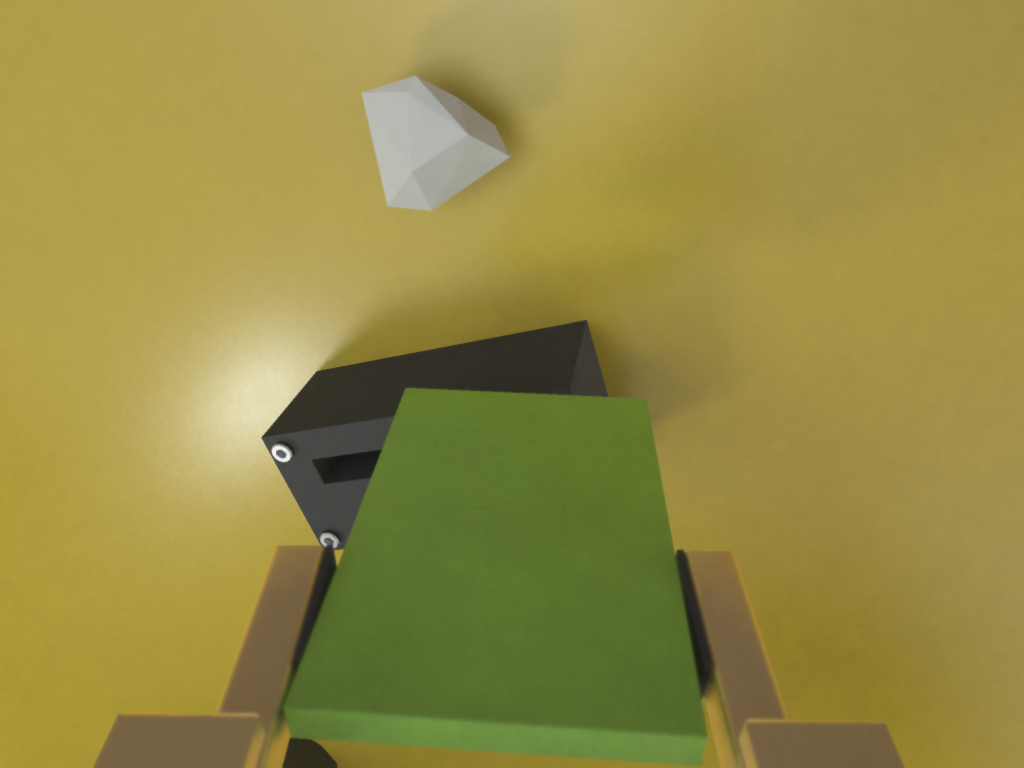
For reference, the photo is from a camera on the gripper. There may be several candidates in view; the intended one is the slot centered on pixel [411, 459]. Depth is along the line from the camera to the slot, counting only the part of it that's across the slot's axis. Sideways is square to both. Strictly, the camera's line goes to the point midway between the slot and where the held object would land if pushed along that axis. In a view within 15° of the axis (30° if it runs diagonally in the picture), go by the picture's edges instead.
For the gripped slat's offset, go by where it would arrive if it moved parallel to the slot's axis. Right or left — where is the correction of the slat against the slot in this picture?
Left
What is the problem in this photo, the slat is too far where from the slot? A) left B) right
B
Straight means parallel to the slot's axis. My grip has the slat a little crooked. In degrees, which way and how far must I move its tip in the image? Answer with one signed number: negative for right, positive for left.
-6°
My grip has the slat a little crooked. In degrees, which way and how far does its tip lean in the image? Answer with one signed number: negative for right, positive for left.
6°
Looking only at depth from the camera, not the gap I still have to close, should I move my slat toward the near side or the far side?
Toward the far side.
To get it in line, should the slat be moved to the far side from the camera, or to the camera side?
To the far side from the camera, 38.3 mm.
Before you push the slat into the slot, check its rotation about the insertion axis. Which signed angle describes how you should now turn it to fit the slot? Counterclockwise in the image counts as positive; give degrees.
+18°
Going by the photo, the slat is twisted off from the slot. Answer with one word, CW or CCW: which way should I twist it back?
CCW
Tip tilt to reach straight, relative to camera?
4° toward the camera.
